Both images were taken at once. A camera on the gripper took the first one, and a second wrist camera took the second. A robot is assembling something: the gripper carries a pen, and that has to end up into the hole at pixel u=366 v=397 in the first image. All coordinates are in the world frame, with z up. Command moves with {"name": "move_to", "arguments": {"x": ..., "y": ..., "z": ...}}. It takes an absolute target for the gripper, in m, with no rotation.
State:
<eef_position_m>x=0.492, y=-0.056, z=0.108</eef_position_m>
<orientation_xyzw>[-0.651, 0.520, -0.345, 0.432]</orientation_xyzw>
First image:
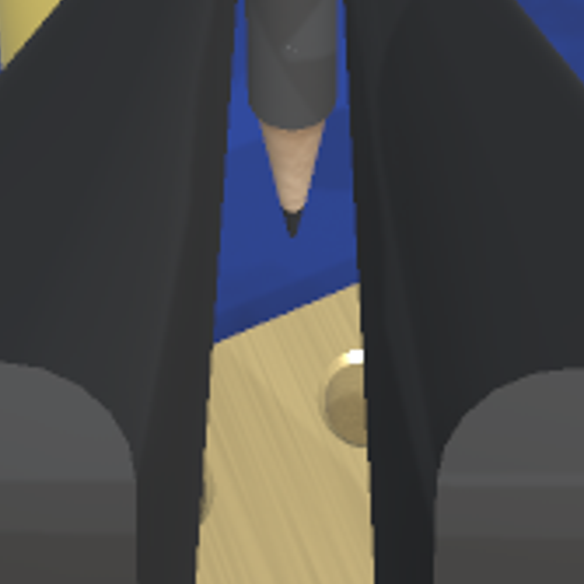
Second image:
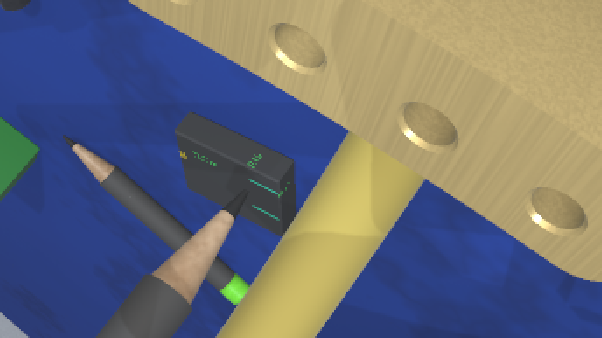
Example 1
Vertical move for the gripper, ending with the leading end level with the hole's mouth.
{"name": "move_to", "arguments": {"x": 0.492, "y": -0.056, "z": 0.084}}
